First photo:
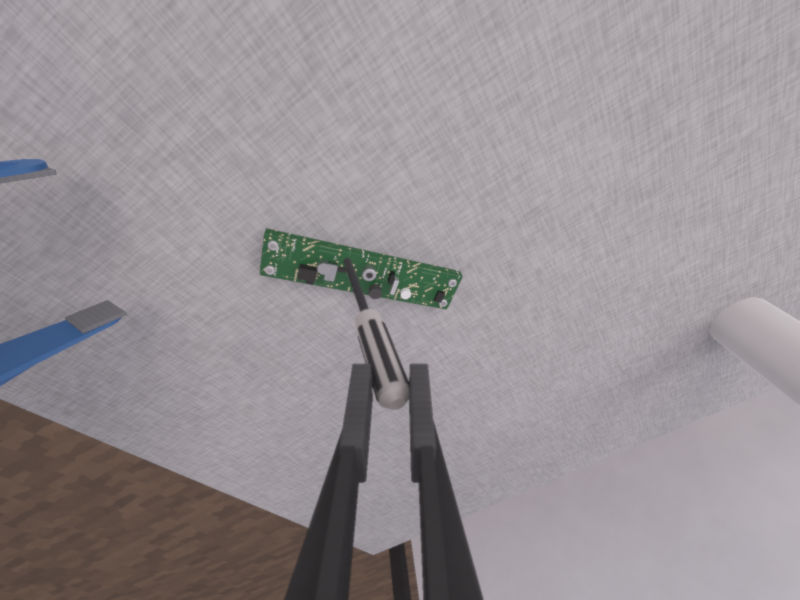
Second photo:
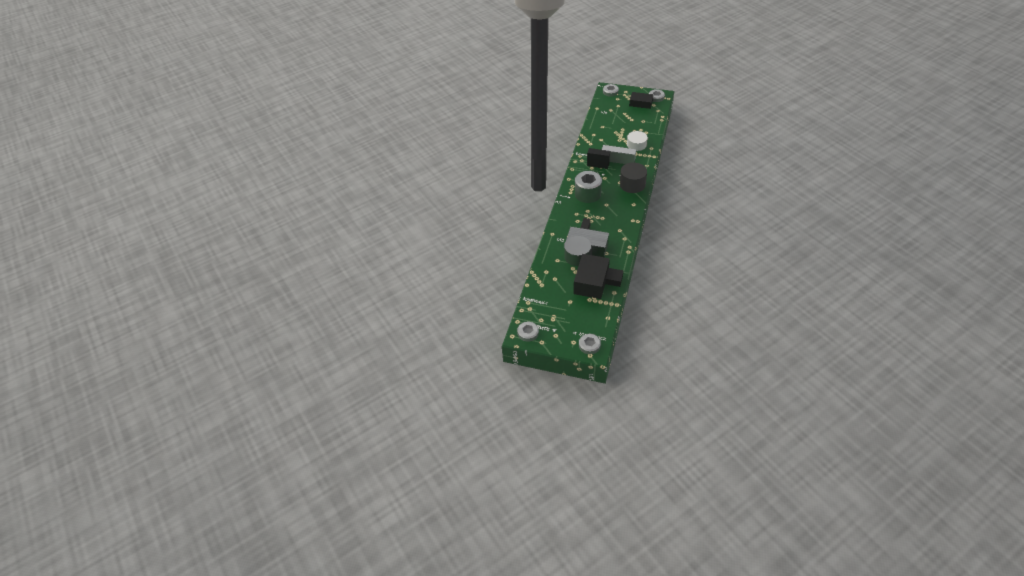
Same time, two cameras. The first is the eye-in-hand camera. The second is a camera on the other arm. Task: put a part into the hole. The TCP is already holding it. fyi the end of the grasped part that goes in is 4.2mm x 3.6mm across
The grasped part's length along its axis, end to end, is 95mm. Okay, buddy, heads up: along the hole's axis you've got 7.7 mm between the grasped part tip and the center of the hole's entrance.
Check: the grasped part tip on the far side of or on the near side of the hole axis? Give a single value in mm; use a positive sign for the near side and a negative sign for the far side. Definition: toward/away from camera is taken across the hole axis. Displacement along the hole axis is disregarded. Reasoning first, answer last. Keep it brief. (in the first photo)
The first photo: tip at (346, 260), hole at (369, 275)
The second photo: tip at (538, 188), hole at (588, 178)
Let g be the gap along the axis, d the offset away from the first photo's camera, and s the offset to the right in the first photo
s ≈ -11.8 mm
In the first photo it looks -9.3 mm out along the axis: 0.53 g + 0.85 d + 0.05 s = -9.3
In the second photo it looks -2.9 mm out along the axis: 0.76 g + 0.08 d + 0.65 s = -2.9
Solving: g = 7.9 mm, d = -15.2 mm
=> 15.2
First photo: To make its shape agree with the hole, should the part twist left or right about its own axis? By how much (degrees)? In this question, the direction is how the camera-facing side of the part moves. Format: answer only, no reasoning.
right, 7 degrees
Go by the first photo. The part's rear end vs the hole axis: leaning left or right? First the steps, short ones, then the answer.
Tip at (346, 260)
50 mm back along its center line: (367, 319)
If it were straight, that would be at (348, 318)
The difference has a component of 19.2 px right
At about 2.37 px/mm, that's 19.2 / 2.37 = 8.1 mm
Its rear end leans asin(8.1 / 50) = 9° that way, so its tip points left
=> right
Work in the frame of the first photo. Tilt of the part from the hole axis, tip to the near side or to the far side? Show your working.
If it were straight, the part would be seen about 29° from end-on
It's seen about 32° from end-on
Its rear end leans 32 - 29 = 3° to the far side, so its tip points to the near side
=> near side
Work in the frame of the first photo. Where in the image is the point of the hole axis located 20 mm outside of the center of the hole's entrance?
(371, 295)
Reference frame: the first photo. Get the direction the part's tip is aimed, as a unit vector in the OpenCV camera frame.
[-0.29, -0.59, 0.75]
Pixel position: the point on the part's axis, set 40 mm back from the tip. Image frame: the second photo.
(539, 45)
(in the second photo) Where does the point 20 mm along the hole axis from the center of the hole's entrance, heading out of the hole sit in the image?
(590, 122)
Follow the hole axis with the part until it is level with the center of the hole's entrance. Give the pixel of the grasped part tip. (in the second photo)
(539, 208)
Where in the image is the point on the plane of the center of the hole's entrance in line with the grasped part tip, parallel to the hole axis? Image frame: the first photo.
(346, 253)
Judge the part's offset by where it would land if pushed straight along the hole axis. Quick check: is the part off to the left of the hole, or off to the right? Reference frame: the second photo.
It's off to the left.
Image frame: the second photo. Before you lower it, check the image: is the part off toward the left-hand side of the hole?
Yes
